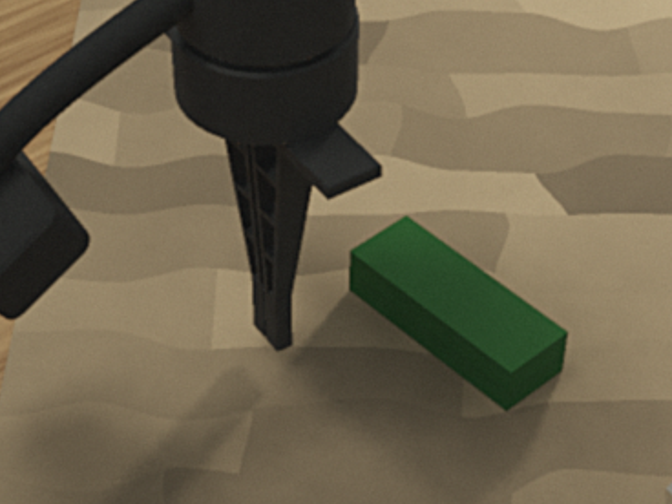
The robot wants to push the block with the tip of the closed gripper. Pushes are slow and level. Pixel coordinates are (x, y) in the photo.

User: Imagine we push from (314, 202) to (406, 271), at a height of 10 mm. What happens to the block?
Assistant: It slides along with almost no turn.
